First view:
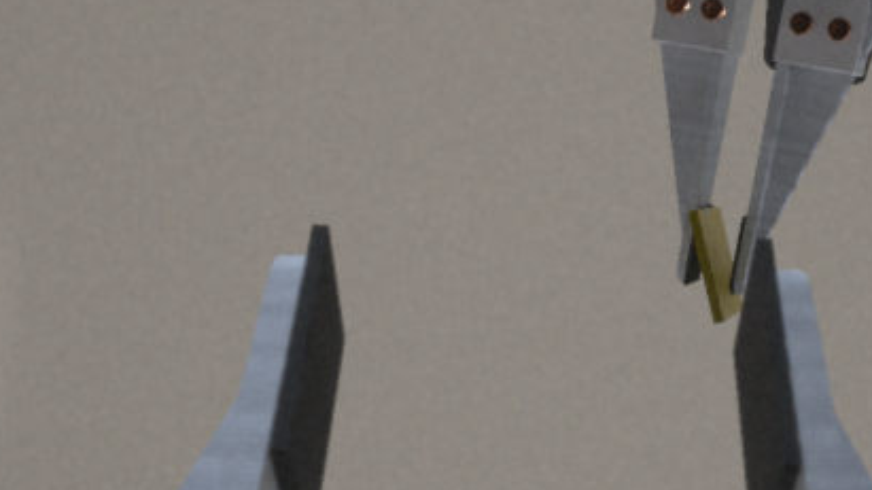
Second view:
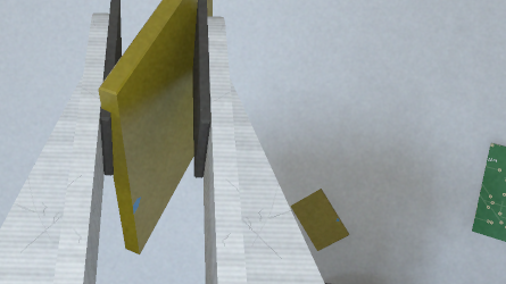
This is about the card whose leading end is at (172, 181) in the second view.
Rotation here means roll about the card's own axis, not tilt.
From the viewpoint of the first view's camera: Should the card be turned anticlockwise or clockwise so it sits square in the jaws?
Clockwise
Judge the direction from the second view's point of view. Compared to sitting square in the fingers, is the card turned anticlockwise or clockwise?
Clockwise
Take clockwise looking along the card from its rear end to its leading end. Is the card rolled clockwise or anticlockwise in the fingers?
Clockwise
